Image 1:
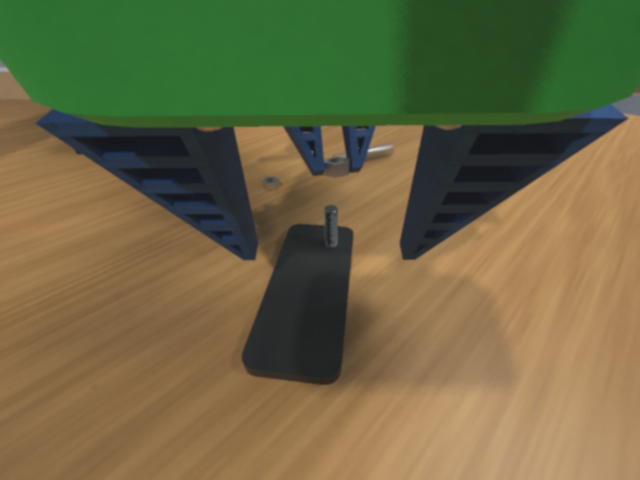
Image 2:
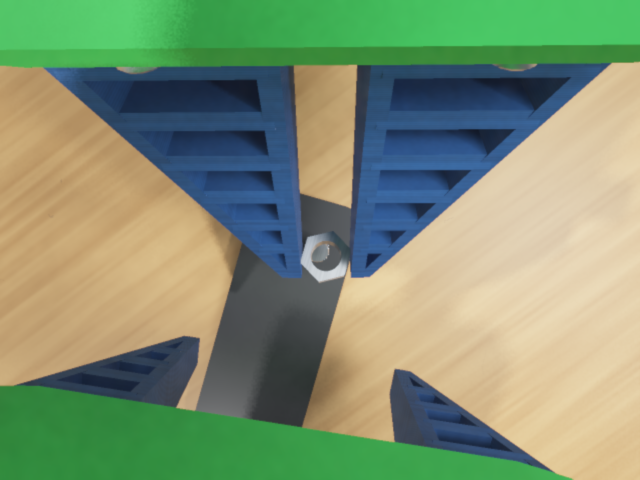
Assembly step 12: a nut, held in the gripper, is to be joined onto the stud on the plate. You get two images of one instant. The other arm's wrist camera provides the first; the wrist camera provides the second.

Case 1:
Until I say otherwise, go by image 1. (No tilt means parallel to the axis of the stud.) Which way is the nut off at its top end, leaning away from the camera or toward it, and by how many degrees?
Away from the camera, 9.8°
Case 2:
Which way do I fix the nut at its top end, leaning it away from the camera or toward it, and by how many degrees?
Toward the camera, 9.8°
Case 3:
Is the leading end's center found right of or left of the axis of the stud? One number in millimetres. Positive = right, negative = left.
2.3
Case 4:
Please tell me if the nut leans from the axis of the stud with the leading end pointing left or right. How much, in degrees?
right, 1.7°
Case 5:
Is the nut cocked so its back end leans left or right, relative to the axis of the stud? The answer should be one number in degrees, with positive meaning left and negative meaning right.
1.7
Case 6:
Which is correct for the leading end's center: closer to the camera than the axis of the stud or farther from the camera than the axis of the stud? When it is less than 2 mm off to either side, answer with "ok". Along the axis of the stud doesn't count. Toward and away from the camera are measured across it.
ok
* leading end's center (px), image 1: (336, 173)
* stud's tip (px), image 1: (331, 208)
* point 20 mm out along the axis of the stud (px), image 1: (330, 164)
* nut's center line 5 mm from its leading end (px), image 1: (336, 160)
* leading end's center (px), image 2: (325, 258)
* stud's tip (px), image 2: (317, 251)
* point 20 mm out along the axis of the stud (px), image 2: (315, 255)
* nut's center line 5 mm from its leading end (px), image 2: (325, 256)
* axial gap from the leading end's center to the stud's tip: 16.4 mm
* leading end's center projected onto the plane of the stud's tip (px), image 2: (325, 254)
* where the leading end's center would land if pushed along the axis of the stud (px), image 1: (336, 208)
